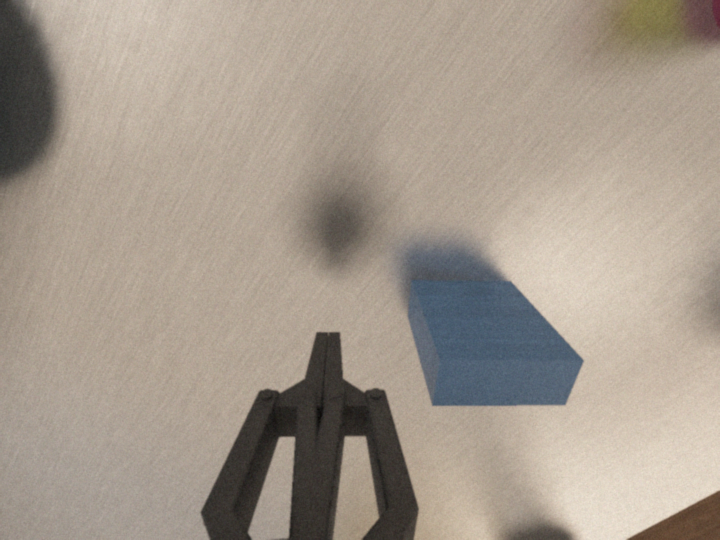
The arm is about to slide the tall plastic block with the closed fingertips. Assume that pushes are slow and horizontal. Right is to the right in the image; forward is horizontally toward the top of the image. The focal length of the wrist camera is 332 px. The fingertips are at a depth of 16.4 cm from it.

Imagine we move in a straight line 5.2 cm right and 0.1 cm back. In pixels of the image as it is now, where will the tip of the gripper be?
[433, 346]

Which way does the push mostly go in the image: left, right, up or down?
right

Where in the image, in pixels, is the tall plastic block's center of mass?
[477, 333]

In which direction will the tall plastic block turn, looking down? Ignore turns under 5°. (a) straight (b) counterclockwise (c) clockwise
a

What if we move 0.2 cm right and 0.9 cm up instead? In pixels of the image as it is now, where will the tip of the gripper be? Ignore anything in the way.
[331, 357]

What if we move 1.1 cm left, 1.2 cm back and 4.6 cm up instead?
[293, 446]

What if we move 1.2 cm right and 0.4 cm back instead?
[353, 351]

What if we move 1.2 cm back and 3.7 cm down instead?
[332, 321]
